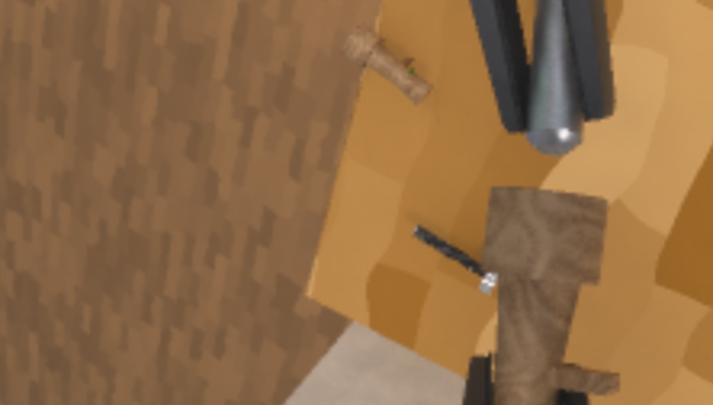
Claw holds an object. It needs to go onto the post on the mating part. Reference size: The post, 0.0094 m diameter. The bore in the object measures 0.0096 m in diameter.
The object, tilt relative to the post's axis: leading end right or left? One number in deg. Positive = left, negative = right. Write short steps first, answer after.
Leading end at [550, 193]
30 mm back along its center line: [526, 377]
If it were straight, that would be at [535, 379]
The difference has a component of 9.1 px left
At about 6.32 px/mm, that's 9.1 / 6.32 = 1.4 mm
Its rear end leans asin(1.4 / 30) = 3° that way, so its leading end points right
Final answer: -3

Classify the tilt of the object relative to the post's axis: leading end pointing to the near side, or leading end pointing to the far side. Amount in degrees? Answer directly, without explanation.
near side, 14°
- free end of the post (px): [553, 149]
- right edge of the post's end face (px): [570, 150]
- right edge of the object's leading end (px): [609, 200]
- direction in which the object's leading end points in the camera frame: [0.12, -0.99, 0.04]
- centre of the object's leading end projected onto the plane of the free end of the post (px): [552, 155]
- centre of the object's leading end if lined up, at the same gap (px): [550, 188]
